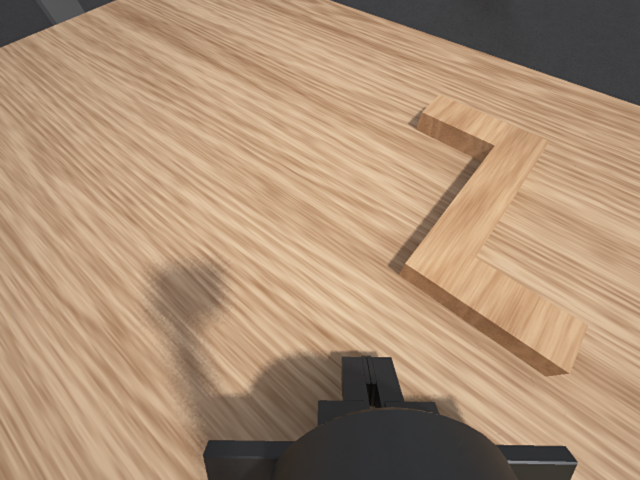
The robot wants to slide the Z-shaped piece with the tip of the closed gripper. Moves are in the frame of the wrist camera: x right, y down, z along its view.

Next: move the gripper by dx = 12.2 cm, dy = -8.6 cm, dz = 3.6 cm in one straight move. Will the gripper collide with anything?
Yes.

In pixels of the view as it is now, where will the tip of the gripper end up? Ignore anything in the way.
(548, 206)

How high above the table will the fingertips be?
1.6 cm

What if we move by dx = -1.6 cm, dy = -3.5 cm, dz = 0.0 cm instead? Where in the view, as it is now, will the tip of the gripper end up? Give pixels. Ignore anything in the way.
(333, 297)

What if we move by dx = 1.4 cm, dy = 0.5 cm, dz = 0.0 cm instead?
(392, 375)

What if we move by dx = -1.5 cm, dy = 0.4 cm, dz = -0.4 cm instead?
(337, 377)

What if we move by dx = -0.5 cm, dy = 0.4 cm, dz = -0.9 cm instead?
(359, 384)
